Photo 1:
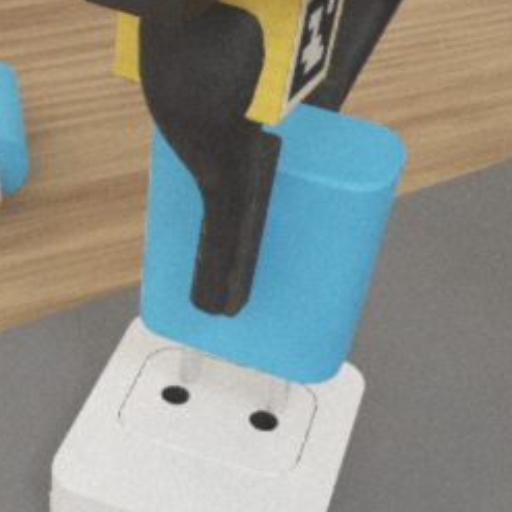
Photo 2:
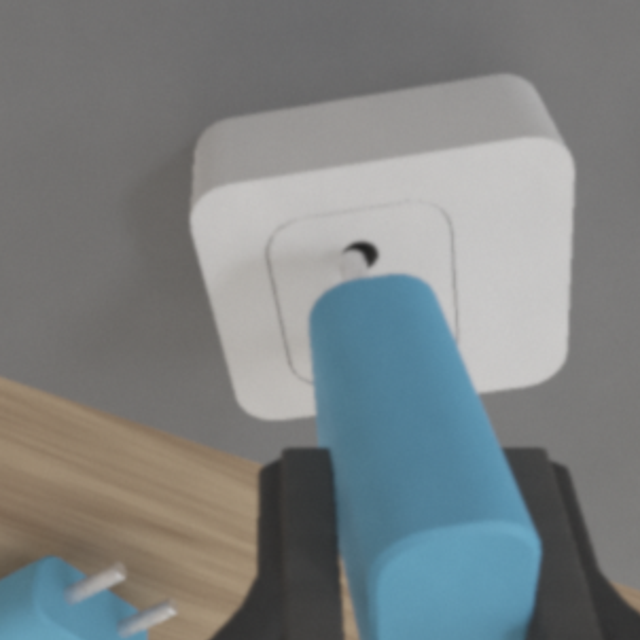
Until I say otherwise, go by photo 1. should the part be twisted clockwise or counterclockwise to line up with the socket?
counterclockwise
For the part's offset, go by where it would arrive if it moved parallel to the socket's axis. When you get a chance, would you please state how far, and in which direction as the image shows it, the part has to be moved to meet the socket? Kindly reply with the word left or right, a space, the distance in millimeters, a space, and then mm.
left 1.9 mm
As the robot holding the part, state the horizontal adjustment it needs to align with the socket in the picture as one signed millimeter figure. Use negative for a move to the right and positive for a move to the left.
+1.9 mm
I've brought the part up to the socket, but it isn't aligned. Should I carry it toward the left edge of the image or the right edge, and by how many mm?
The left edge, 1.9 mm
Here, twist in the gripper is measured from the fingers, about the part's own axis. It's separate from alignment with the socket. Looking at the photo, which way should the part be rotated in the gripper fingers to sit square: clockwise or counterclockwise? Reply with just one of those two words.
clockwise
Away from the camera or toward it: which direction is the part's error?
Away from the camera.
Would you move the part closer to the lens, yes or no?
Yes
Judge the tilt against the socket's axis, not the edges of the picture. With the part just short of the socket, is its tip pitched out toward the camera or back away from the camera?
Back away from the camera
